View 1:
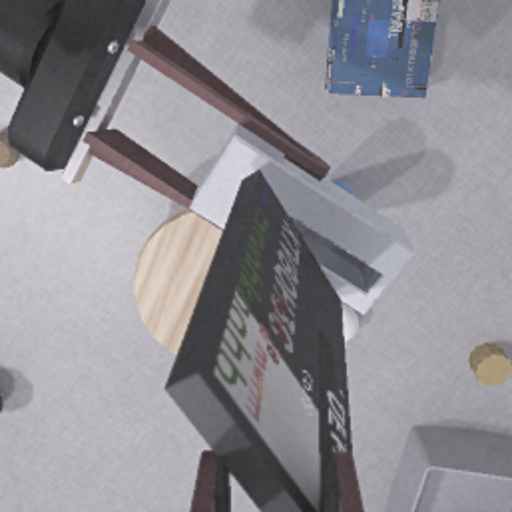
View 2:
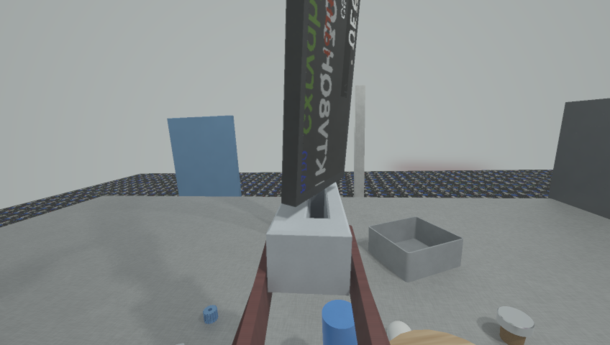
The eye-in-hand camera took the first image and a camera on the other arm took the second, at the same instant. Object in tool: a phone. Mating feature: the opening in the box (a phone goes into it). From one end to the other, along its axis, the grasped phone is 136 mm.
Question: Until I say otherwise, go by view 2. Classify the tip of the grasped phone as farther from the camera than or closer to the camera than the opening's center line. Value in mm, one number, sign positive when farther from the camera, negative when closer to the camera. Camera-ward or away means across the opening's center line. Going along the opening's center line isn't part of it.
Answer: -7.6

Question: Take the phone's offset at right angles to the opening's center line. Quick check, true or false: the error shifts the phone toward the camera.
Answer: True

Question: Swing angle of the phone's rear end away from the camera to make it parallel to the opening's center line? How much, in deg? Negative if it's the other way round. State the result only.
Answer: 2.3

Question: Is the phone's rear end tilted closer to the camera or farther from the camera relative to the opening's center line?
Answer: closer

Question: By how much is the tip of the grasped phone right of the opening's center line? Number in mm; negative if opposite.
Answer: 0.6

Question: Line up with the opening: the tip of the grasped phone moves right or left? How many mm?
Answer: 0.6 mm left

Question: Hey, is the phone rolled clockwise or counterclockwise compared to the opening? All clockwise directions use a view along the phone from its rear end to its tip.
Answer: clockwise

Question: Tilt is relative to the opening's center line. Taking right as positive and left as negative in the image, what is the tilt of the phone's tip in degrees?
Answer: -2.7°

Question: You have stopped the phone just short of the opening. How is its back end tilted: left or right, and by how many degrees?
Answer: Right, 2.7°

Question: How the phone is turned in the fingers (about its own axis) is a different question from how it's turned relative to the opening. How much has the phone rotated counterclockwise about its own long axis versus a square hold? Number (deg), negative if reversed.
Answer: 31.0
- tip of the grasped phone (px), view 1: (293, 241)
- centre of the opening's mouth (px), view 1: (309, 244)
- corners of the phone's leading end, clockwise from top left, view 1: (242, 179), (259, 168), (341, 300), (324, 308)
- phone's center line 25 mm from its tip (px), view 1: (291, 268)
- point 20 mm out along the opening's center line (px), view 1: (312, 263)
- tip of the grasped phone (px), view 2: (318, 187)
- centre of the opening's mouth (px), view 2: (317, 196)
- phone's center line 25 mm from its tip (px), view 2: (321, 143)
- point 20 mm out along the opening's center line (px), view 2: (317, 163)
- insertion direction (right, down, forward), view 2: [0.00, 0.98, 0.21]
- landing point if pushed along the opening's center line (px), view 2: (318, 200)
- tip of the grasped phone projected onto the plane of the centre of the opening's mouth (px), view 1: (293, 235)
